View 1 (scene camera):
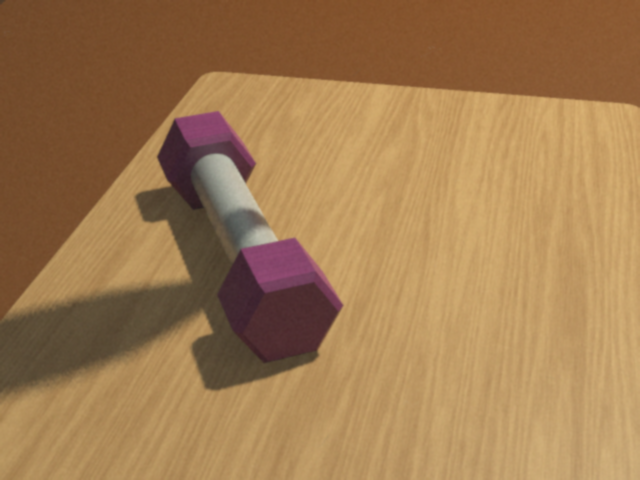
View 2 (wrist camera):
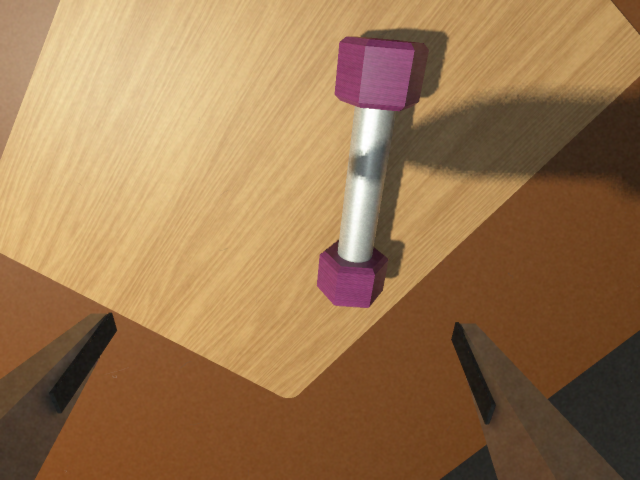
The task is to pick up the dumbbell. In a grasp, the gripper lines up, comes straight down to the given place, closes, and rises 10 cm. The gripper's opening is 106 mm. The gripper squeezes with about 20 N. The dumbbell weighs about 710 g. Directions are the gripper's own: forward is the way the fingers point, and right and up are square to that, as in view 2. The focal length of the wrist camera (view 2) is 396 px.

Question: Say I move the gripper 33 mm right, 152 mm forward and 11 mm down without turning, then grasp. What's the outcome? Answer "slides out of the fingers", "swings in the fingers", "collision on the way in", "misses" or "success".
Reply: success

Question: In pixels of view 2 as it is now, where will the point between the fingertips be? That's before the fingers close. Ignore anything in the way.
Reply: (354, 187)

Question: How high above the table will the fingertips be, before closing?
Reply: 10 mm
